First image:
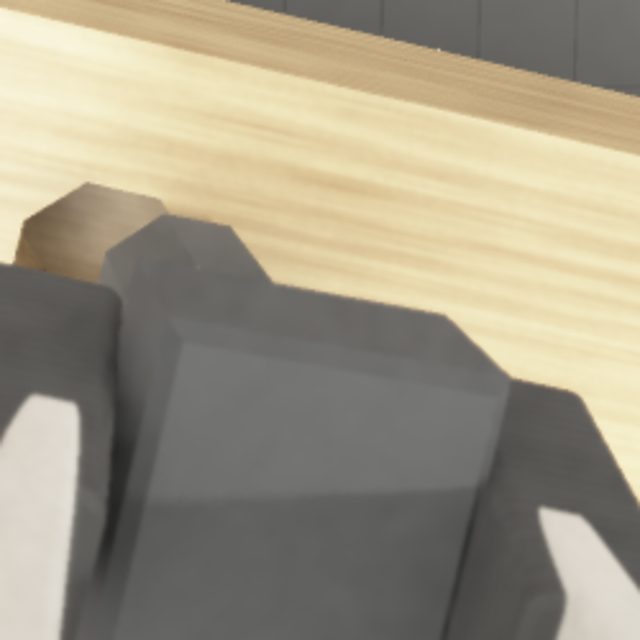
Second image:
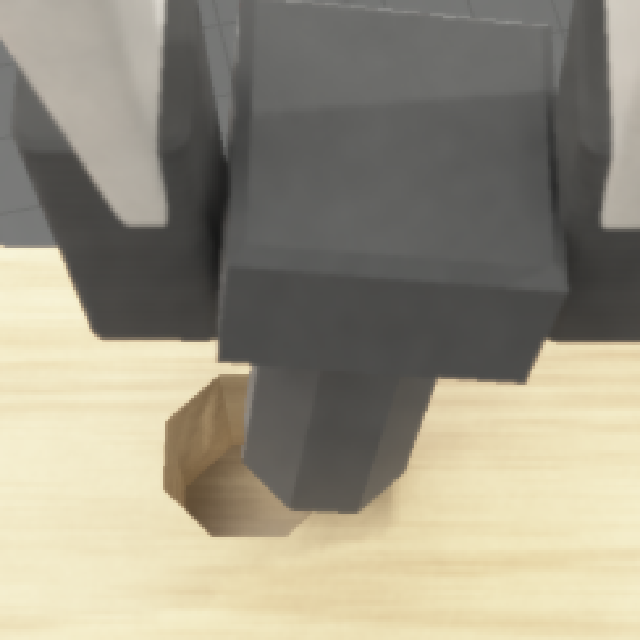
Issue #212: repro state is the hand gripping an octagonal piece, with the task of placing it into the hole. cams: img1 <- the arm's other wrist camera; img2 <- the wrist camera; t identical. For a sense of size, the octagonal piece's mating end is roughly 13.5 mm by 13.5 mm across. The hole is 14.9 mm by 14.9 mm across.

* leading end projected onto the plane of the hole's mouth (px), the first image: (176, 289)
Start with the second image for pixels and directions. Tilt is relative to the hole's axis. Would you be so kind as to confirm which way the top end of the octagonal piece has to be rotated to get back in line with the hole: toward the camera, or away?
Toward
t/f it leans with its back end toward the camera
false
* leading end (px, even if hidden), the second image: (323, 441)
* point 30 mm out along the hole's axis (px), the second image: (221, 289)
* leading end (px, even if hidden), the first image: (177, 297)
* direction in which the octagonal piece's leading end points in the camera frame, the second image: [-0.16, 0.45, 0.88]
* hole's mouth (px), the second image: (251, 454)
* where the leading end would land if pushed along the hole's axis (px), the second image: (324, 451)
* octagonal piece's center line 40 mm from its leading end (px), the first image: (291, 506)
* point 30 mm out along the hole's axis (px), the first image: (88, 427)
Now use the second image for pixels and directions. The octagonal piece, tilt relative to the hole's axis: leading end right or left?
left
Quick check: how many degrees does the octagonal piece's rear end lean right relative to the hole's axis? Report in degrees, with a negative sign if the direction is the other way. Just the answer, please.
9
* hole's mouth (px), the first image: (102, 276)
